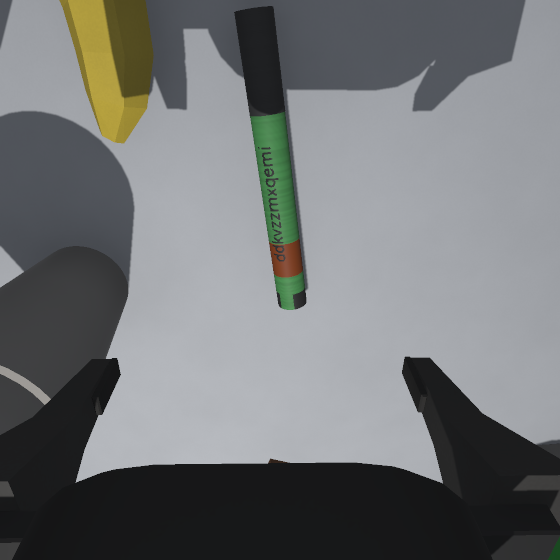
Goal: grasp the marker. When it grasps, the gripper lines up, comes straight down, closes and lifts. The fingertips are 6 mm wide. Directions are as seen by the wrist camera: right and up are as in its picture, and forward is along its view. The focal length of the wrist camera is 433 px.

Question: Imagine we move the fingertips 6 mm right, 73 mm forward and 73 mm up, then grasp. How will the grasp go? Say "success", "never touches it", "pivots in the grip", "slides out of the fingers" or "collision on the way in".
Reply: slides out of the fingers
